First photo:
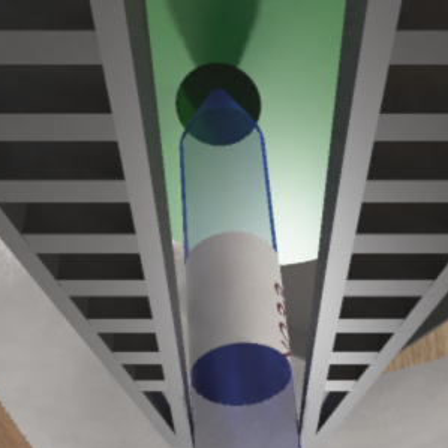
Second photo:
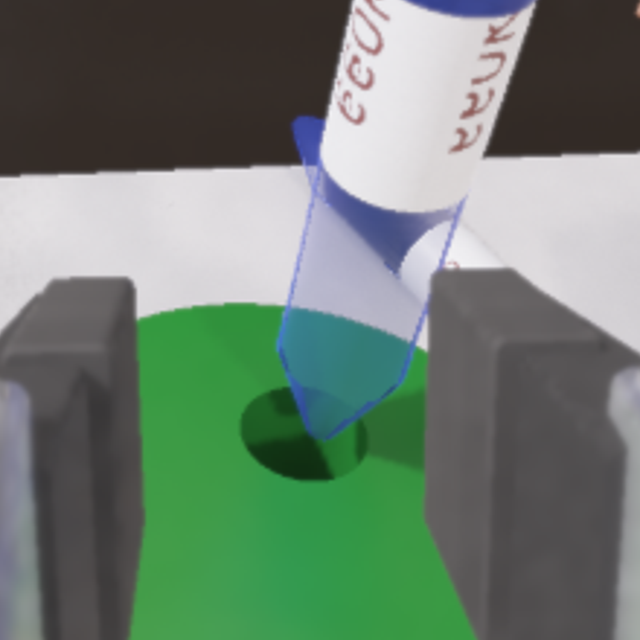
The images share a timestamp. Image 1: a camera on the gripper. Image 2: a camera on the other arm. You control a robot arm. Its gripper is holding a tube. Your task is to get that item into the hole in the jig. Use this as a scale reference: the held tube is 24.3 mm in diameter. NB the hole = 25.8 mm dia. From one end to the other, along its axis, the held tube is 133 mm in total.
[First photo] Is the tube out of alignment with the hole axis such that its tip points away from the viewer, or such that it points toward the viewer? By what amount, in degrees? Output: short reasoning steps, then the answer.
Tip at (218, 98)
50 mm back along its center line: (228, 222)
If it were straight, that would be at (215, 224)
The difference has a component of 1.9 px toward the viewer
At about 3.05 px/mm, that's 1.9 / 3.05 = 0.6 mm
Its rear end leans asin(0.6 / 50) = 1° that way, so its tip points away from the viewer
Answer: 1 deg away
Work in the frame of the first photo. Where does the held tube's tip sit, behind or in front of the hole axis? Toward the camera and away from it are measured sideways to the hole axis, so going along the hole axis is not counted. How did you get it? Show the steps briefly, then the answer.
The first photo: tip at (218, 98), hole at (218, 106)
The second photo: tip at (321, 428), hole at (304, 432)
Let g be the gap along the axis, d the offset away from the first photo's camera, and s the offset to the right in the first photo
s ≈ -0.2 mm
In the first photo it looks -2.0 mm out along the axis: 0.57 g + 0.82 d = -2.0
In the second photo it looks 1.6 mm out along the axis: 0.7 g - 0.18 d - 0.69 s = 1.6
Solving: g = 1.2 mm, d = -3.3 mm
Answer: In front
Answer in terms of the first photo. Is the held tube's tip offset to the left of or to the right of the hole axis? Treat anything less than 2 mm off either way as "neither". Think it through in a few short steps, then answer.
Tip at (218, 98), hole at (218, 106)
Gap along the axis ≈ 1.3 mm
Pushed straight in, it lands at (218, 95)
Its miss has a component of 0.5 px to the left
Scale that way ≈ 3.35 px/mm
Offset = 0.5 / 3.35 = 0.1 mm
Answer: neither
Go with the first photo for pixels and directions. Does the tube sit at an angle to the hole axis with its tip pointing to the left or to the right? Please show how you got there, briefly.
Tip at (218, 98)
50 mm back along its center line: (228, 222)
If it were straight, that would be at (215, 224)
The difference has a component of 12.8 px to the right
At about 3.75 px/mm, that's 12.8 / 3.75 = 3.4 mm
Its rear end leans asin(3.4 / 50) = 4° that way, so its tip points to the left
Answer: Left
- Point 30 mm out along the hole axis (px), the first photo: (217, 178)
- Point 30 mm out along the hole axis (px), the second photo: (329, 319)
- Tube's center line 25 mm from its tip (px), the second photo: (346, 341)
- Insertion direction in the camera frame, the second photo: [-0.10, 0.73, 0.68]
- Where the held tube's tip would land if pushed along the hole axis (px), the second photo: (320, 432)
